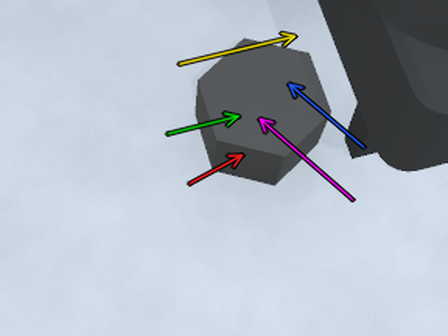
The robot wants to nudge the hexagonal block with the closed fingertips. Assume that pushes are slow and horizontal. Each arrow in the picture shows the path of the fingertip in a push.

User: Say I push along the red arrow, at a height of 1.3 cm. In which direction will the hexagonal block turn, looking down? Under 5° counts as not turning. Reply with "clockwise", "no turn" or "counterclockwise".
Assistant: counterclockwise
